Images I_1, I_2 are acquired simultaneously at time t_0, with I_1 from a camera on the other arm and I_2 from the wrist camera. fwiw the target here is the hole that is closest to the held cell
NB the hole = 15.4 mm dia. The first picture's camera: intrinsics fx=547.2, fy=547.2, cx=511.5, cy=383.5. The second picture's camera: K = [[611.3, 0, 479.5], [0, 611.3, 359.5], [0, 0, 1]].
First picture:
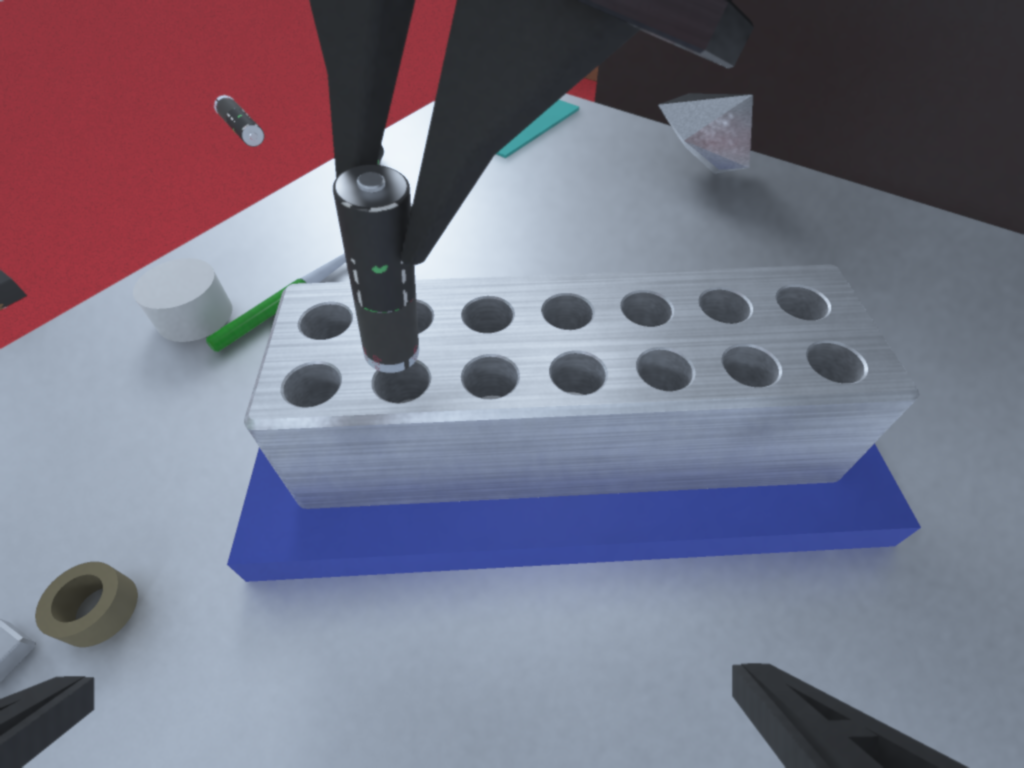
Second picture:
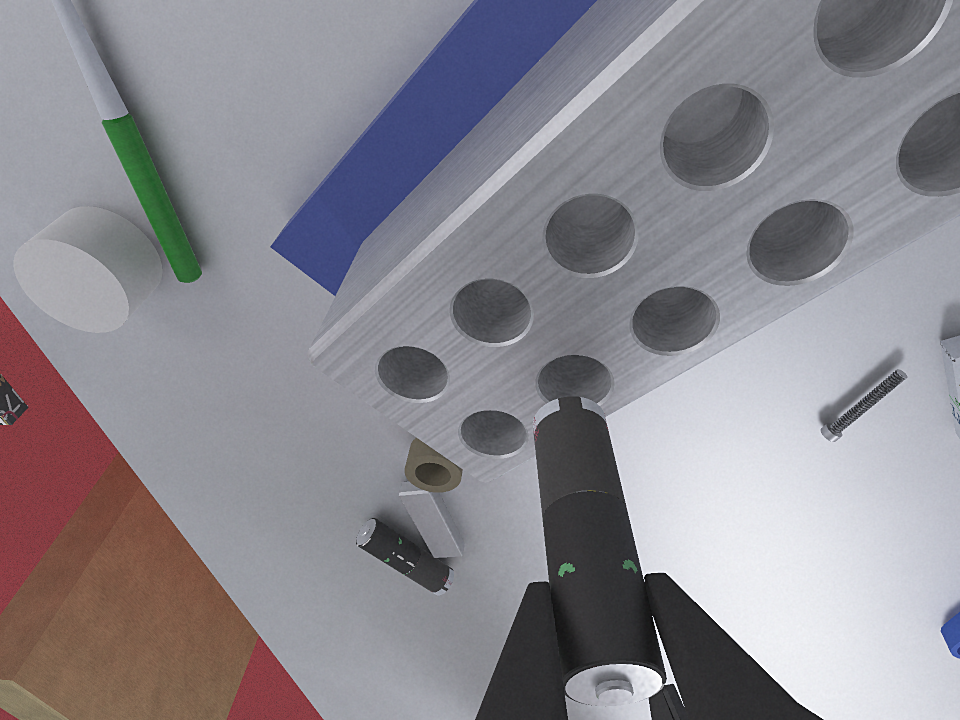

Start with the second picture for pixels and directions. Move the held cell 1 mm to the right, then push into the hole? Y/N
No. Swing the held cell's back end 7° to the left, pivoting on its tip. Then make that move, and guide it straight in.
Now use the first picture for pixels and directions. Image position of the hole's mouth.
(401, 379)
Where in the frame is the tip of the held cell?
(391, 351)
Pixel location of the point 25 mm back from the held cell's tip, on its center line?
(383, 282)
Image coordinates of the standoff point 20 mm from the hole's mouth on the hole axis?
(388, 328)
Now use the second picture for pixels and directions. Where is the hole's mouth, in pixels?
(574, 384)
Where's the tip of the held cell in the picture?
(568, 421)
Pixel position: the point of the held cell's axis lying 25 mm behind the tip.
(586, 528)
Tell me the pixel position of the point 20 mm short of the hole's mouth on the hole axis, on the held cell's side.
(575, 457)
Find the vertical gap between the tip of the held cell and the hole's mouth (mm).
11
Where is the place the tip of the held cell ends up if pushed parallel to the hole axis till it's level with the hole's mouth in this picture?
(568, 384)
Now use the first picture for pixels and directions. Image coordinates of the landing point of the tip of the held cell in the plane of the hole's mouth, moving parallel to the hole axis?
(398, 377)
